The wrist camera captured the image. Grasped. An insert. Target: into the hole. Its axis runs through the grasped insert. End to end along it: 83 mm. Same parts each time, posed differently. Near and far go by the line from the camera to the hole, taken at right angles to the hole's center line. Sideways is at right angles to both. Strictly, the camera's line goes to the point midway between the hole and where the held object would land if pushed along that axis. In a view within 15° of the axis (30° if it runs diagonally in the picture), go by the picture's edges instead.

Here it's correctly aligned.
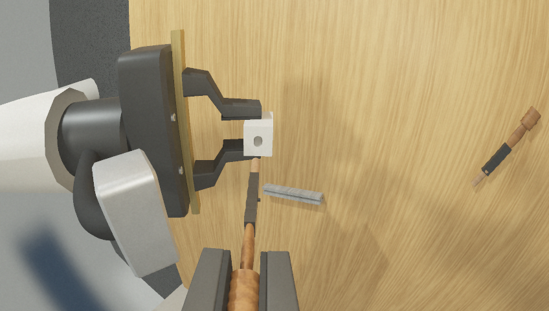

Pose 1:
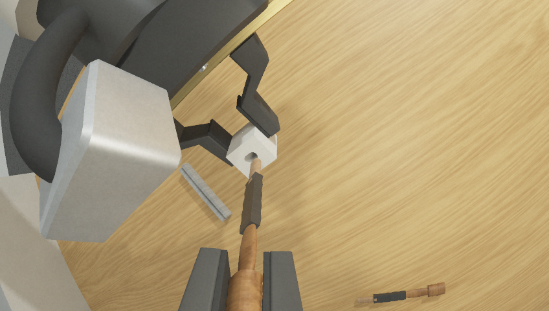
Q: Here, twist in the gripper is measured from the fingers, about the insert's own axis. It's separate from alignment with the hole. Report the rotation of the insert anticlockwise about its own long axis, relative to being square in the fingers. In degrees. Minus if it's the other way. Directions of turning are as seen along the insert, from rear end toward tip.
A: -31

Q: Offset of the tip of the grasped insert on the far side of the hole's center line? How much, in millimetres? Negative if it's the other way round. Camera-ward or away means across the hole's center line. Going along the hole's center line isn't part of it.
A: 2.3

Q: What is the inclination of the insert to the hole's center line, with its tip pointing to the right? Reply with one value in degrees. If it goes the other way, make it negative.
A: -1

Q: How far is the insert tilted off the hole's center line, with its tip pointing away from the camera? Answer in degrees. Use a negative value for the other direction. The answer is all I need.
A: 1

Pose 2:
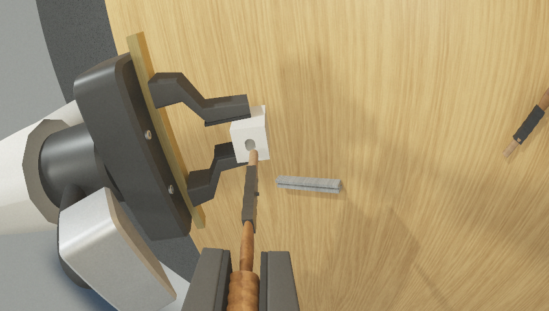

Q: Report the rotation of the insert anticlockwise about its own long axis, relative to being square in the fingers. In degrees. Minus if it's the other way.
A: 7

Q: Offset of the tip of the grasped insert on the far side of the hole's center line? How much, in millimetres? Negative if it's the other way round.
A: 3.5

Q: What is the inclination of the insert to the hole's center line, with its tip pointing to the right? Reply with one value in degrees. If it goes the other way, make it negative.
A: 0

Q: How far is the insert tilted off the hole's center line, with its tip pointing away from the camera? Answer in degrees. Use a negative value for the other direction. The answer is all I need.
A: 0

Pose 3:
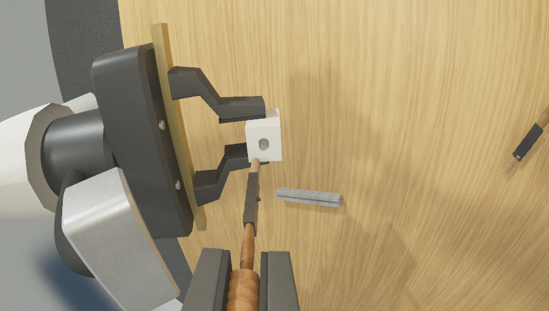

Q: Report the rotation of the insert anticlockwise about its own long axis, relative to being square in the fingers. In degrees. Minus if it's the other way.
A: 7

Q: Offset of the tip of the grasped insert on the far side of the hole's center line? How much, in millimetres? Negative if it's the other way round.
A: 9.1

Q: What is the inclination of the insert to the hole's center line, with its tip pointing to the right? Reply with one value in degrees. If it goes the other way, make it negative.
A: 0

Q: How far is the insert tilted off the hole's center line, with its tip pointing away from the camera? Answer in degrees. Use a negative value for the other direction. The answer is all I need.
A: 0

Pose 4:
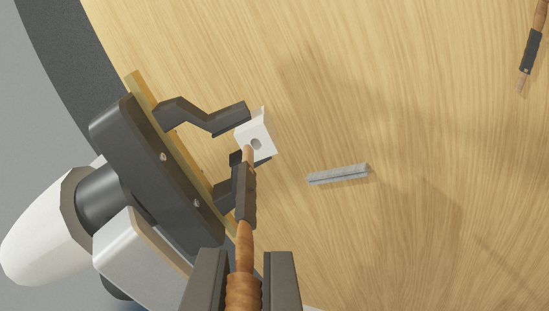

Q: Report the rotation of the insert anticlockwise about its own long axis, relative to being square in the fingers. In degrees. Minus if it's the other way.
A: 30

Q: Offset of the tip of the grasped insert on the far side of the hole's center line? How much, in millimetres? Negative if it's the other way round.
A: -2.2

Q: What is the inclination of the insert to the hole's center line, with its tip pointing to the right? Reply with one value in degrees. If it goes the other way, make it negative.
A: -3

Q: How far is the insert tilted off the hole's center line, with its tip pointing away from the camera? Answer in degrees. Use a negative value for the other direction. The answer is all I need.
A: -5

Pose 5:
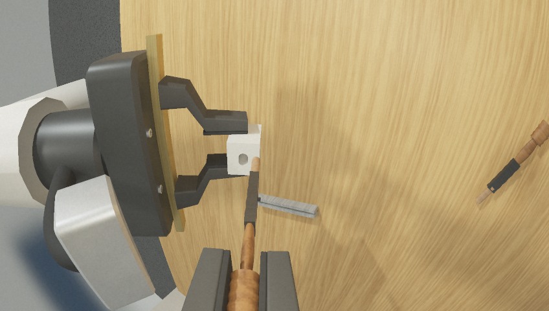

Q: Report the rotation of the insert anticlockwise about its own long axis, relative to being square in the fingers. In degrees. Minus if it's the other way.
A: 0

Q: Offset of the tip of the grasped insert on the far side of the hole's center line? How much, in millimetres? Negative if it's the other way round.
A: -3.1

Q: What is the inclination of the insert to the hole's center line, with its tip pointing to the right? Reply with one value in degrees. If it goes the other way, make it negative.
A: 0

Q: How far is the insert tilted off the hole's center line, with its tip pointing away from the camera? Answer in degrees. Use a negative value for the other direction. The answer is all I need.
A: -1

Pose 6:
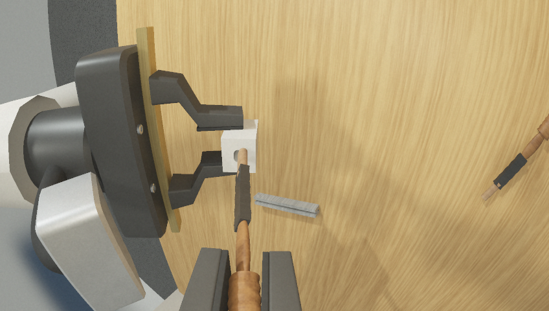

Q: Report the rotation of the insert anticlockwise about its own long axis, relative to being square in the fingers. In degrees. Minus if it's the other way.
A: -18

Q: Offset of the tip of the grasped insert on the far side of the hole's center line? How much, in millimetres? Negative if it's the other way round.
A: -2.6

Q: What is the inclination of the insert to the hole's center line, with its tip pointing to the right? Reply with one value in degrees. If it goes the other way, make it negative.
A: -6

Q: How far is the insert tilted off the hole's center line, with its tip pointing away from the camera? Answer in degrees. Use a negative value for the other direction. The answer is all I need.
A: -4

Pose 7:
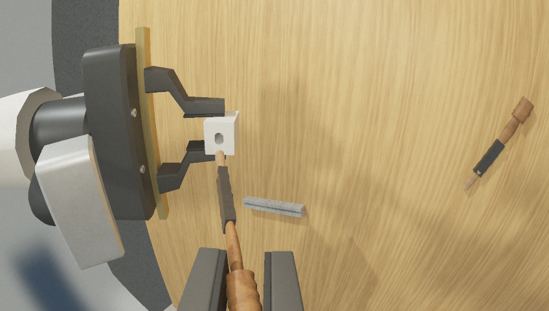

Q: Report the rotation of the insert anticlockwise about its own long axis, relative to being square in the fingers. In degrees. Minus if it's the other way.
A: -11

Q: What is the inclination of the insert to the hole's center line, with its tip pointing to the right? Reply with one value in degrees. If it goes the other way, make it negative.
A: -16

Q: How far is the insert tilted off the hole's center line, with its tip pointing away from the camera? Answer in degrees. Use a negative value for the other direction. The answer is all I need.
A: -3
